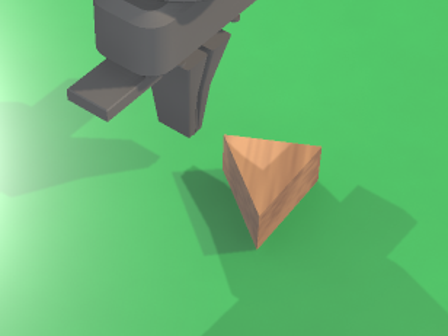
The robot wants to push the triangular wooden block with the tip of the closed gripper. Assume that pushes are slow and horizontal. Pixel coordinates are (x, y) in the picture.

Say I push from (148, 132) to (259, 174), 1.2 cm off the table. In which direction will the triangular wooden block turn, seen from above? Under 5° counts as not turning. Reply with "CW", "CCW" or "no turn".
CW
